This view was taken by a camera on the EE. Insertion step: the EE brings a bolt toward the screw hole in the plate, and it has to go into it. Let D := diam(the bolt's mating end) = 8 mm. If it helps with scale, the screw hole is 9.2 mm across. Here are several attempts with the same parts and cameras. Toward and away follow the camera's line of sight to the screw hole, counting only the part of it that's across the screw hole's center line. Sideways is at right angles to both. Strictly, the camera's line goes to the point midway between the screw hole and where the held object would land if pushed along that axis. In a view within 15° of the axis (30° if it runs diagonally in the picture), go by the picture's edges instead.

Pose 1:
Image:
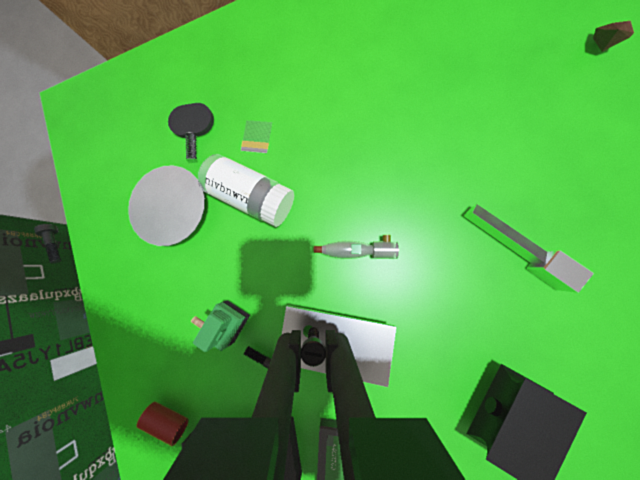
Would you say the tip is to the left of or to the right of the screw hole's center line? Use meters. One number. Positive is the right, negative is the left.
0.003
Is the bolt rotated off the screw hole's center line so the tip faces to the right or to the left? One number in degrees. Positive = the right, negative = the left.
-7.4

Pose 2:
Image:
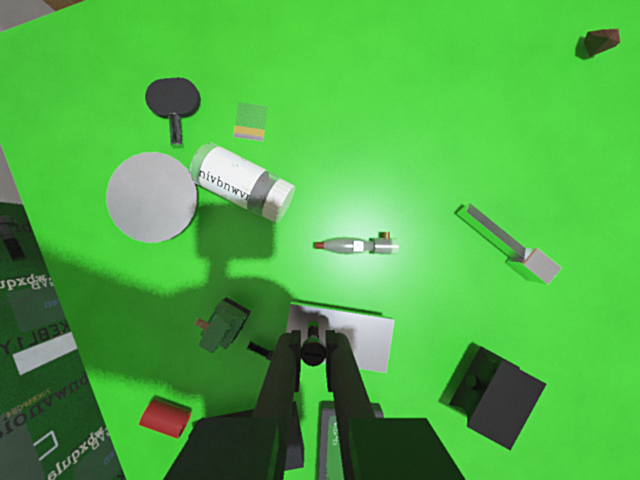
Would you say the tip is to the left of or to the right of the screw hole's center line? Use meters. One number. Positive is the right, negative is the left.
0.000
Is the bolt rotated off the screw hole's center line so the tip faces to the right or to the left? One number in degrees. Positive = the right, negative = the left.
0.0
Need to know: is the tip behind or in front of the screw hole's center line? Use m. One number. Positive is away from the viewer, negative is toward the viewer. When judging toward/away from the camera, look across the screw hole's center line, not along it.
0.000

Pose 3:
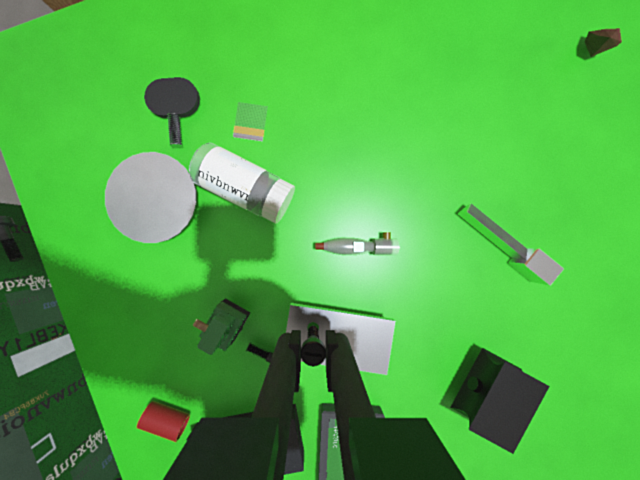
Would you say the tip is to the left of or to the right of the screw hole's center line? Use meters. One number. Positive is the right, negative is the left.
0.000
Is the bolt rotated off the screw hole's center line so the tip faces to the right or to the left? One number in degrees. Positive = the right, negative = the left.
0.0
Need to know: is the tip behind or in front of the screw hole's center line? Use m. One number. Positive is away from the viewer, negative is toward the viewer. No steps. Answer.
0.000

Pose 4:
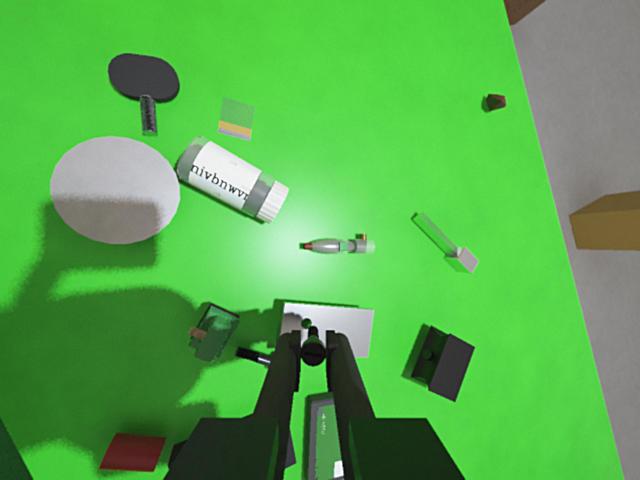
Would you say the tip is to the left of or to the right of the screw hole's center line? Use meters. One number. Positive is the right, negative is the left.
0.000
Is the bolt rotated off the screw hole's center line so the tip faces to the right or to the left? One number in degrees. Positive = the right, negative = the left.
18.1
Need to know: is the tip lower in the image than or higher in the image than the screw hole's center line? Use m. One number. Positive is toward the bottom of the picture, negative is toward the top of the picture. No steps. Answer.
0.000

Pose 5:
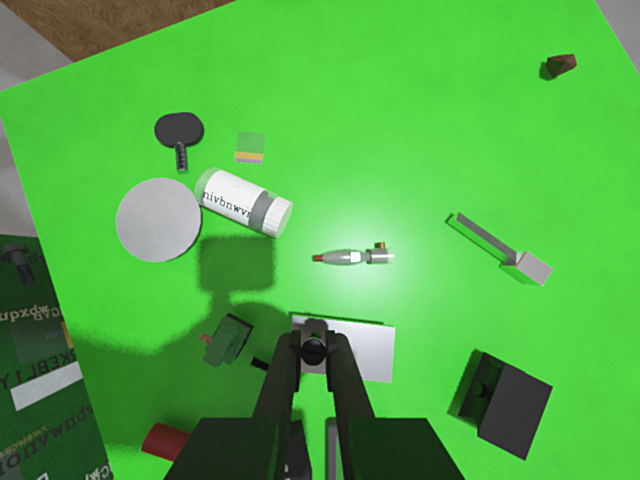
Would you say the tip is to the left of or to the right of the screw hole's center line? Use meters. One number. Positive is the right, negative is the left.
-0.001
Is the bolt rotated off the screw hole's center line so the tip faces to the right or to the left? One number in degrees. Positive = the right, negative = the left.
0.3
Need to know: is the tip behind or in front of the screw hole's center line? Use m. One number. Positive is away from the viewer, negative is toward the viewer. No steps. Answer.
-0.002

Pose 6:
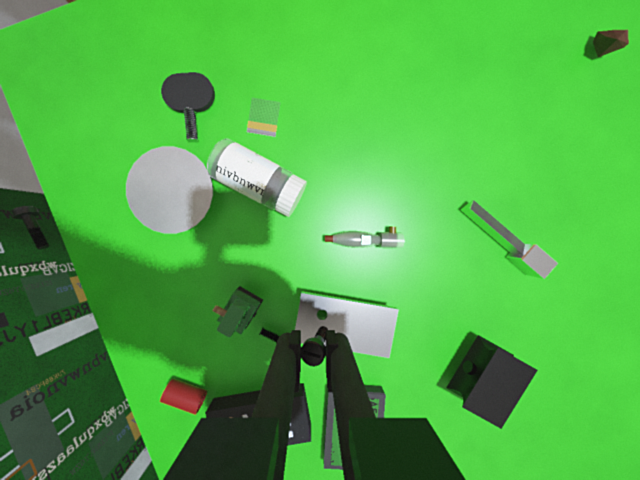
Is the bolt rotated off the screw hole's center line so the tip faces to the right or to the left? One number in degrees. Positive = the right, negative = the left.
12.8
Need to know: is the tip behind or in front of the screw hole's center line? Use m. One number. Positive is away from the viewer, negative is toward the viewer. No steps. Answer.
0.004

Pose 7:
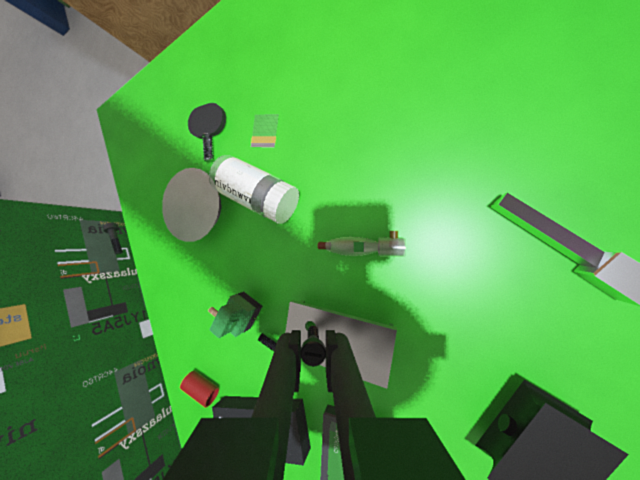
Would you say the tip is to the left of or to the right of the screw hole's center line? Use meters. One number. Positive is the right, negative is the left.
0.004
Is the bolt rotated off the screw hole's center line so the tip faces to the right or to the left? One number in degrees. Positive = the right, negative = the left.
-19.7
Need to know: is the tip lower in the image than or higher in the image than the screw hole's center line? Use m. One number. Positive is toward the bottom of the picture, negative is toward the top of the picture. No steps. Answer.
0.000

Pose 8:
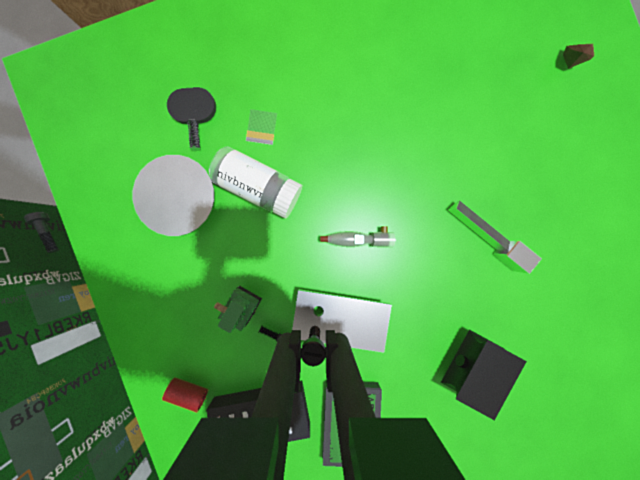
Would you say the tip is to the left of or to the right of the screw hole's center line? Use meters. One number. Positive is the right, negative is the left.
-0.004
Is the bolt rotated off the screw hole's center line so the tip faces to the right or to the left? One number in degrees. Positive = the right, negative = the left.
2.4
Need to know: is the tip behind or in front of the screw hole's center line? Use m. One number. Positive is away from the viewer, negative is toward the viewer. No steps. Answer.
0.005
